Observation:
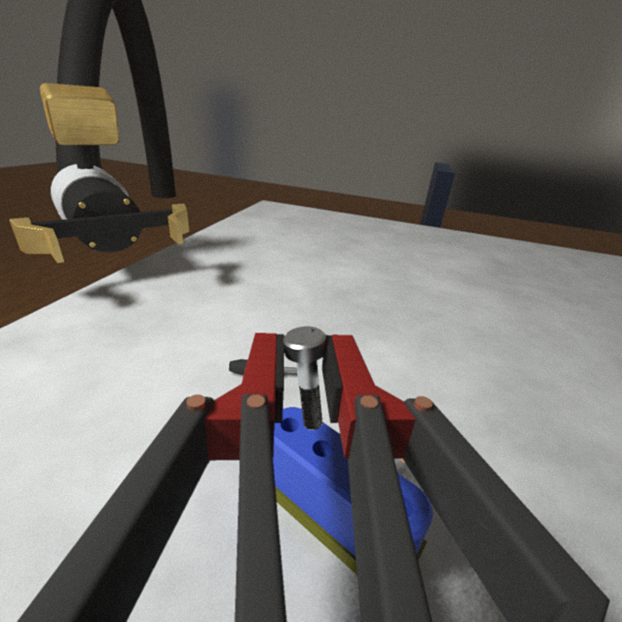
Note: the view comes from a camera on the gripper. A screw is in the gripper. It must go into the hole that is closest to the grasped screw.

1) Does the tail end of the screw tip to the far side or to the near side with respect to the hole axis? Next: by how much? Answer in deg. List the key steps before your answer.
If it were straight, the screw would be seen about 43° from end-on
It's seen about 46° from end-on
Its tail end leans 46 - 43 = 3° to the far side, so its bottom points to the near side
Answer: 3 degrees to the far side
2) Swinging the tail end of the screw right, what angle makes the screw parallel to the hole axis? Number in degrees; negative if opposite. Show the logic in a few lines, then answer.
Bottom at [313, 423]
30 mm back along its center line: [306, 360]
If it were straight, that would be at [320, 364]
The difference has a component of 14.6 px left
At about 2.77 px/mm, that's 14.6 / 2.77 = 5.3 mm
Its tail end leans asin(5.3 / 30) = 10° that way, so its bottom points right
Answer: +10
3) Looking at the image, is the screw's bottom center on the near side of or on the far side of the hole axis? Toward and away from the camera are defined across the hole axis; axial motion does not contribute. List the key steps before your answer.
Bottom at [313, 423], hole at [322, 448]
Gap along the axis ≈ 15.6 mm
Pushed straight in, it lands at [309, 449]
Its miss has a component of 3.3 px to the near side
Scale that way ≈ 1.96 px/mm
Offset = 3.3 / 1.96 = 1.7 mm
Answer: near side
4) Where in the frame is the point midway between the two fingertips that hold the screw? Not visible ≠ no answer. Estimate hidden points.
[303, 351]
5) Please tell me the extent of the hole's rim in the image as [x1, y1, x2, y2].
[312, 440, 332, 457]
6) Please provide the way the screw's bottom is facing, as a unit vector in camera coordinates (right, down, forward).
[0.08, 0.90, 0.44]
